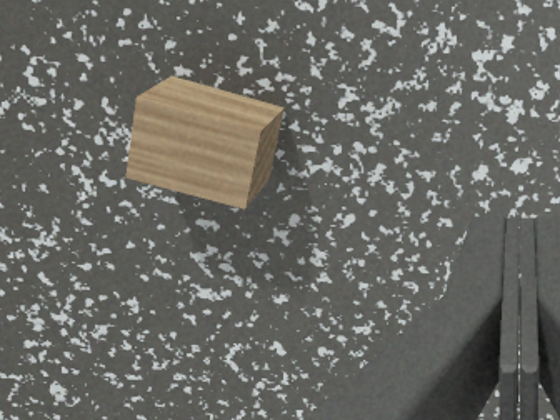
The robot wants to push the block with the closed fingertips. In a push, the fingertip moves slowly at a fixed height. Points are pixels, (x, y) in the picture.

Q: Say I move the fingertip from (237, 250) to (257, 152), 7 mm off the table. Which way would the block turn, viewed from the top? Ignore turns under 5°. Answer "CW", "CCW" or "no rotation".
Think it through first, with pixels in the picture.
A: In the picture, it goes mostly up.
The center of mass is at (207, 141). Projected to the push's height, it's at (211, 138).
The push's line passes right of the center of mass.
Pushing up, right of the center of mass, turns it counterclockwise.
Answer: CCW
